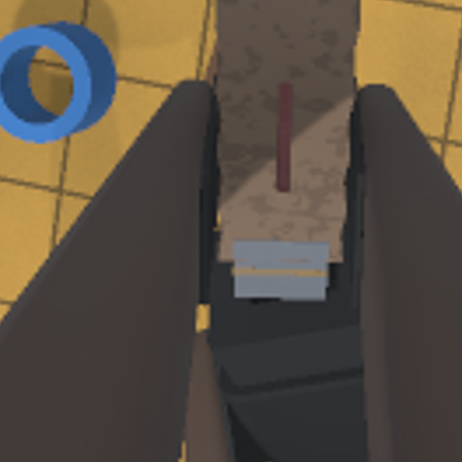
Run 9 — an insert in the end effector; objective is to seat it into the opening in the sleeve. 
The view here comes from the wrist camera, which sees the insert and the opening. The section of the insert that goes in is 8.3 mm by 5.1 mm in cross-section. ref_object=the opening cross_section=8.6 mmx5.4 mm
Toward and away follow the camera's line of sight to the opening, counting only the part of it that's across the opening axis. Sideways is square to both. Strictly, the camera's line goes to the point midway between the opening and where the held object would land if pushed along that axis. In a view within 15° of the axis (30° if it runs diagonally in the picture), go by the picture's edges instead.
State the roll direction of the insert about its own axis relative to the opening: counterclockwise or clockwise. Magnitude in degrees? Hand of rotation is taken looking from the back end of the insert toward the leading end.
1.1 degrees clockwise
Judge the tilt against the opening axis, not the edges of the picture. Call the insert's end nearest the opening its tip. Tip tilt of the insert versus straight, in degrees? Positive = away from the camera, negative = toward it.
+8.4°
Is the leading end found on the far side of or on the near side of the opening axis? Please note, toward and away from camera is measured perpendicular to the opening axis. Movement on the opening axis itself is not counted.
Near side
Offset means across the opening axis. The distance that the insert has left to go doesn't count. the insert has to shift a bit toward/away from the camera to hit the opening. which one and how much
away, 2.4 mm
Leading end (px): [280, 275]
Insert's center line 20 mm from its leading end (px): [284, 141]
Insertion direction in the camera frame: [0.30, 0.62, 0.73]
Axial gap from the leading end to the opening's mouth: 0.0038 m
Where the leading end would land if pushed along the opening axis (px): [292, 297]
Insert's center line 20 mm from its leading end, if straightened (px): [205, 148]
